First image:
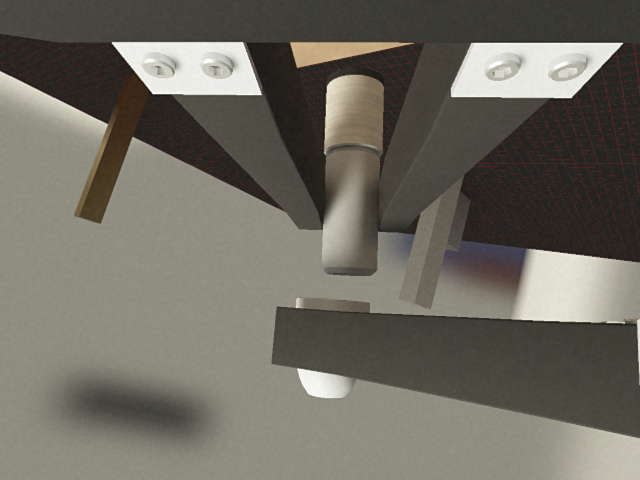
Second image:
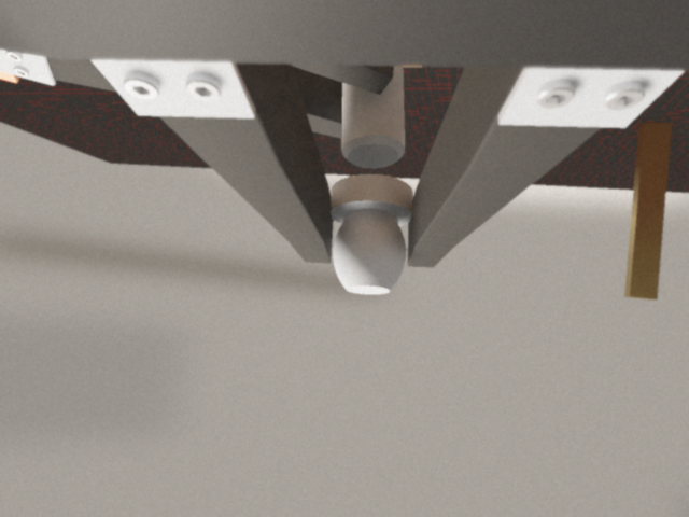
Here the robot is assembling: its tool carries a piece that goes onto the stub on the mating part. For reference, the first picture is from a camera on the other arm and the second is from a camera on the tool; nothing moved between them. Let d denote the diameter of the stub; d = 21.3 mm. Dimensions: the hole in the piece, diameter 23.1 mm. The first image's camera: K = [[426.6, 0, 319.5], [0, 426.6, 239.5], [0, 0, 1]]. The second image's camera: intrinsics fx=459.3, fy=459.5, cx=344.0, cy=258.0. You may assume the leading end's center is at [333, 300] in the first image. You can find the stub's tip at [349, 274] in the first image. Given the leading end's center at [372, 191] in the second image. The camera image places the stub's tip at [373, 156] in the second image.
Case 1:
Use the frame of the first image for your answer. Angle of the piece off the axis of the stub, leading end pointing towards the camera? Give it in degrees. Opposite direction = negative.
-2
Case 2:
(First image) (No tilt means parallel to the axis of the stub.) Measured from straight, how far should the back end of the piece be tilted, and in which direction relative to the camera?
2°, away from the camera
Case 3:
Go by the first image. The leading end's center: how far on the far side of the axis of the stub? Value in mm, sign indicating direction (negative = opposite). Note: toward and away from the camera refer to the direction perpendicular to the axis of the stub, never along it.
+2.1
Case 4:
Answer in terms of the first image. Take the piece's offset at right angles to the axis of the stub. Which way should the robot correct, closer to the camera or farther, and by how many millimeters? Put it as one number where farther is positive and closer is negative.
-2.1 mm
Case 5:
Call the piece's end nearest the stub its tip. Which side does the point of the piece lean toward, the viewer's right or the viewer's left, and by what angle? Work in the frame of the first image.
The viewer's right, 2°
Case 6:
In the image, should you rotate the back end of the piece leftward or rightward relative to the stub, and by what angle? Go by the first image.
Rightward, 2°
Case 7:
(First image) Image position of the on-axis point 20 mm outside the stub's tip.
[347, 327]
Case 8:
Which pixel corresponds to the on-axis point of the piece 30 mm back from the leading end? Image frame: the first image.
[327, 381]
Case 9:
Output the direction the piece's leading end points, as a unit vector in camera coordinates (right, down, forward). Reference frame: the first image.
[0.08, -0.98, 0.16]
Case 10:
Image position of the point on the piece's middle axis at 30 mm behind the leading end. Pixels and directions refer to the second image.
[368, 276]
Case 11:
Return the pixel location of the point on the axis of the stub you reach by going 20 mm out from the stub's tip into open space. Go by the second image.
[373, 212]
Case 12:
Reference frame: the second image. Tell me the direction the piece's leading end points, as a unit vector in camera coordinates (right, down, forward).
[0.05, -0.97, 0.25]
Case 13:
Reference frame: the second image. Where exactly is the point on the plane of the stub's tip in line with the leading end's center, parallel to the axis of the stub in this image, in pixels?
[371, 165]
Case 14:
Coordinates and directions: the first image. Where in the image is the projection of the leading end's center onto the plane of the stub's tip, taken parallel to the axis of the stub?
[334, 274]
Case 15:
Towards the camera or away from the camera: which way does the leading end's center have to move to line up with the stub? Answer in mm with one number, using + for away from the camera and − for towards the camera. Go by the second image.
-6.0
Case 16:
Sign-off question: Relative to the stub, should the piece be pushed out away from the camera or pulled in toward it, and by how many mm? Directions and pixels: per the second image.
In toward the camera, 6.0 mm
